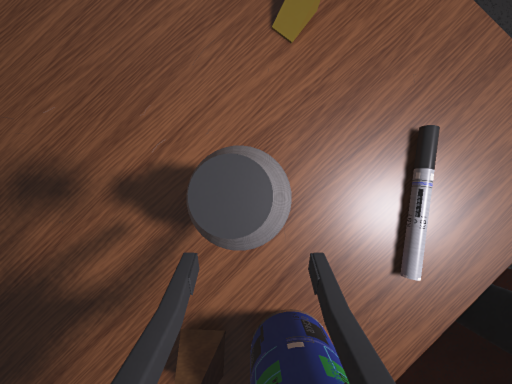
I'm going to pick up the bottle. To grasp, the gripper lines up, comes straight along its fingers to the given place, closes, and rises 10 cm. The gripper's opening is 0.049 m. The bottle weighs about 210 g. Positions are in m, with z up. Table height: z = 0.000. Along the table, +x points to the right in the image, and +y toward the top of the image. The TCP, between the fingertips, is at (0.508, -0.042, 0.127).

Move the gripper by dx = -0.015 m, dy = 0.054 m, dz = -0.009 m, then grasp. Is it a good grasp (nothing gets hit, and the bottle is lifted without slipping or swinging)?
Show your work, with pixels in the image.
Open fingertips: (172, 144) and (273, 144)
Their height above the table: 0.118 m
Way in: clear.
The fingers overlap it by 0.048 m from their tips.
Width at the pads: 0.021 m
Once gripped, the pads press on it about 15° from head-on.
Weight: about 210 g
Center of mass: (242, 198)
The pads can hold that.
Answer: Yes.
